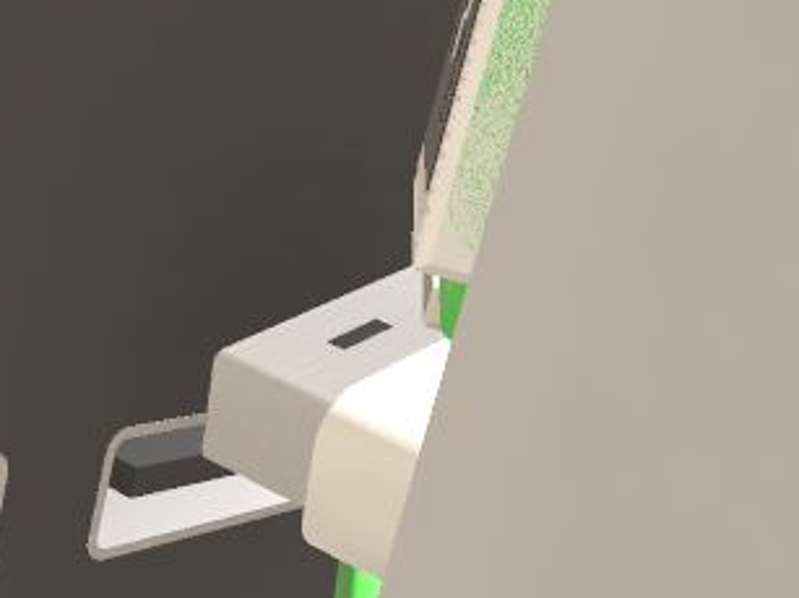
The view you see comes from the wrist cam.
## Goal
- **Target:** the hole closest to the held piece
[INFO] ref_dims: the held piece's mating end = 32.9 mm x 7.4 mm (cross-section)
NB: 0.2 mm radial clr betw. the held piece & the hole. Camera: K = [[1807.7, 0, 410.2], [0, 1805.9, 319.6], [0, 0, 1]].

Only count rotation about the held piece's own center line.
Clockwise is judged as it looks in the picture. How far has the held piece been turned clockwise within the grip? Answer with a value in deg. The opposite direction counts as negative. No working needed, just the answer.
-11

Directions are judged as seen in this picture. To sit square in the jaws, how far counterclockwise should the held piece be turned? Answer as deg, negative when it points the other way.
-11
